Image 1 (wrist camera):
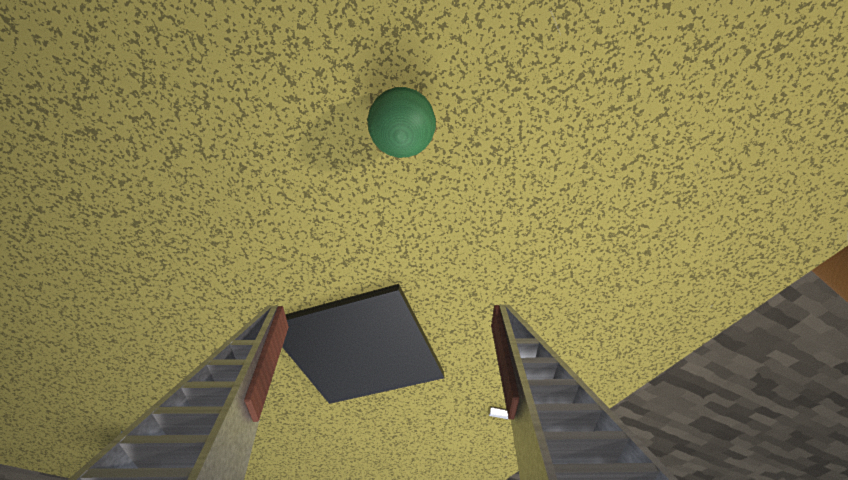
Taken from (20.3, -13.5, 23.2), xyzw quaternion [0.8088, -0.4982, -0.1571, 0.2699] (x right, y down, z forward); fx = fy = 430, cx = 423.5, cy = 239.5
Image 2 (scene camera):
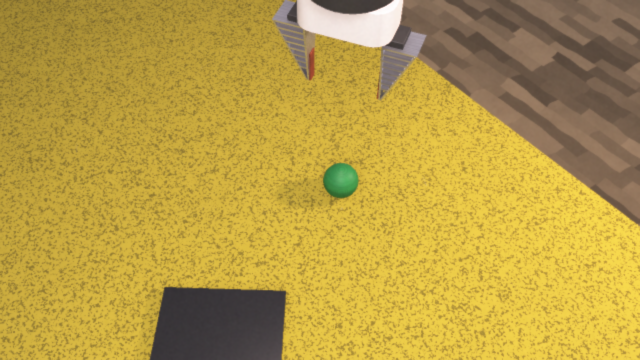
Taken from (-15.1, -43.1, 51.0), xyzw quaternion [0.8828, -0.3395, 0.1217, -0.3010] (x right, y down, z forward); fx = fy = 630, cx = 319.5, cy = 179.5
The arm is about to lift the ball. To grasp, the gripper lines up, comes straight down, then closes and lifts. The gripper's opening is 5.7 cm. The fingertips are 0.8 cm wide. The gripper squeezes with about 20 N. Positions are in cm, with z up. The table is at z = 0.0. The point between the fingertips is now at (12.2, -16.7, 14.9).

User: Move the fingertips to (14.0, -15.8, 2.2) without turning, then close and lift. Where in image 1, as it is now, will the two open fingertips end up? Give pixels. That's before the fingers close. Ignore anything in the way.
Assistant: (342, 93) and (459, 94)

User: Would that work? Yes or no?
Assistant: No

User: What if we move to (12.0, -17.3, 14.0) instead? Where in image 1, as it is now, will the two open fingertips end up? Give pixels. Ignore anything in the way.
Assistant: (311, 306) and (501, 305)

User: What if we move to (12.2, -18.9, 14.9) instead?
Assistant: (359, 339) and (555, 338)

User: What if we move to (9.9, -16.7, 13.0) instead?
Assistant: (279, 319) and (448, 318)

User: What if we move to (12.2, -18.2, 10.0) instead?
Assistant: (355, 233) and (506, 233)

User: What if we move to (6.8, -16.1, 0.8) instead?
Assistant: (307, 196) and (402, 196)

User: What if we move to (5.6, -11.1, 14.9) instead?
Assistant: (53, 391) and (233, 390)
